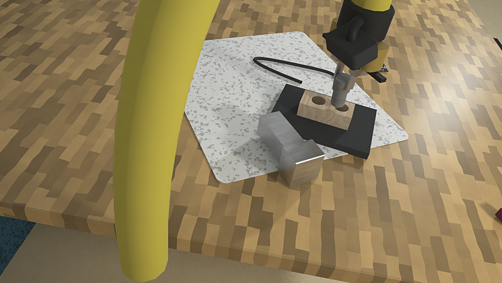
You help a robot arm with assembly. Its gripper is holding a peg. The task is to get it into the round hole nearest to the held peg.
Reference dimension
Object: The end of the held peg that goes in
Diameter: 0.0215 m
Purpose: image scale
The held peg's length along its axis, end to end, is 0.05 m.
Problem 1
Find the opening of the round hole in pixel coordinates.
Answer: (341, 106)

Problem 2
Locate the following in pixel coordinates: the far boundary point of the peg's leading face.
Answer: (338, 100)

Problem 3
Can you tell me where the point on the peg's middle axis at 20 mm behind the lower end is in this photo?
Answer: (339, 93)

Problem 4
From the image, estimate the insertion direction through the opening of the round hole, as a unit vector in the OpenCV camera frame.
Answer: [-0.11, 0.74, 0.66]

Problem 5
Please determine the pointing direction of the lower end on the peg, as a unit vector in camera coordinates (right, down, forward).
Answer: [-0.04, 0.70, 0.71]

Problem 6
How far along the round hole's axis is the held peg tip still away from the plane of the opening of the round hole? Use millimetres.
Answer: 7.6 mm

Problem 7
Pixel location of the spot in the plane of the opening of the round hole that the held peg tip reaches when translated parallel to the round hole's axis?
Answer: (336, 107)

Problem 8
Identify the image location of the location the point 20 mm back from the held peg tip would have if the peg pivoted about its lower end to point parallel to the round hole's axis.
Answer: (340, 93)

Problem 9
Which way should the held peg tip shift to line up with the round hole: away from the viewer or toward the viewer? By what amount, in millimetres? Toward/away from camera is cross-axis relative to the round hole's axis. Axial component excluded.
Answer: Hard to tell from this view: probably between 2.0 mm toward and 10.0 mm away. I'd look again from closer, or from another side.
